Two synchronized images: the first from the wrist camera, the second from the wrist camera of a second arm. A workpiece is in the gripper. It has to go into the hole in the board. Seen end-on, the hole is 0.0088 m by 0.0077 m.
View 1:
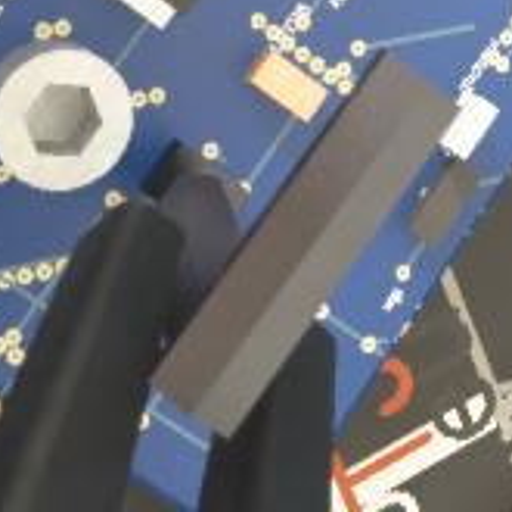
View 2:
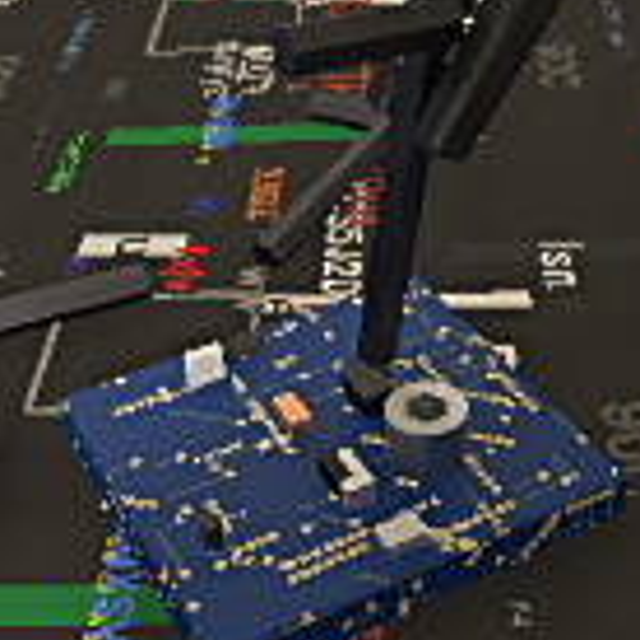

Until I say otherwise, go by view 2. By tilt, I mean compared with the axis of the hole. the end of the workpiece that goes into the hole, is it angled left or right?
left
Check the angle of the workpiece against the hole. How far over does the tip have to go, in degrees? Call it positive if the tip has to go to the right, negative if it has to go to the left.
+9°
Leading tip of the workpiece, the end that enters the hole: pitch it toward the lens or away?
Toward the lens
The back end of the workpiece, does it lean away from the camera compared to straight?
No
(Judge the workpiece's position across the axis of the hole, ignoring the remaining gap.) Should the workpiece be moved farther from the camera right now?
No
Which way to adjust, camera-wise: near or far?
Near.
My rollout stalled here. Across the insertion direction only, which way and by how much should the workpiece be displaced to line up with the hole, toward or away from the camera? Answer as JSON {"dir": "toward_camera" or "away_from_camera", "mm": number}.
{"dir": "toward_camera", "mm": 15.3}
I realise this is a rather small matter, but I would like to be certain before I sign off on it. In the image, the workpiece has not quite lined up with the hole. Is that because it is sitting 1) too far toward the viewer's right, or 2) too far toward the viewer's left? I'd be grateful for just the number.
2
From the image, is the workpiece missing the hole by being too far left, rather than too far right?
Yes
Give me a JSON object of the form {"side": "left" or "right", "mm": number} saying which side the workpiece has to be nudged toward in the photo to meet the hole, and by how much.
{"side": "right", "mm": 9.0}
